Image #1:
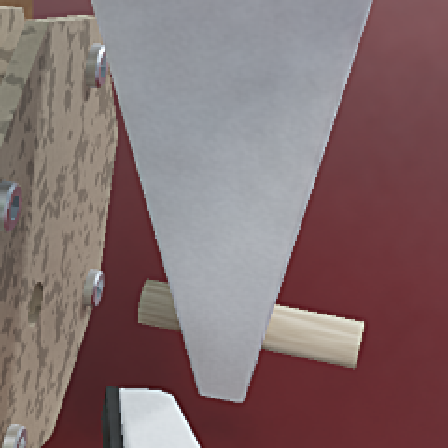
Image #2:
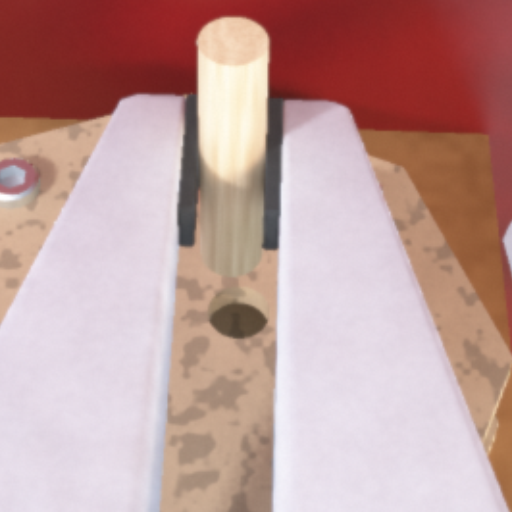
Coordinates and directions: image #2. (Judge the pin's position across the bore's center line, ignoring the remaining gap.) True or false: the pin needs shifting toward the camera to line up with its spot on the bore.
False
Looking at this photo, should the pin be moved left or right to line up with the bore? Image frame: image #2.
It should be moved right.
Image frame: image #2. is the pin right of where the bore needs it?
no
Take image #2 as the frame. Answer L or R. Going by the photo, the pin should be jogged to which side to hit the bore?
R
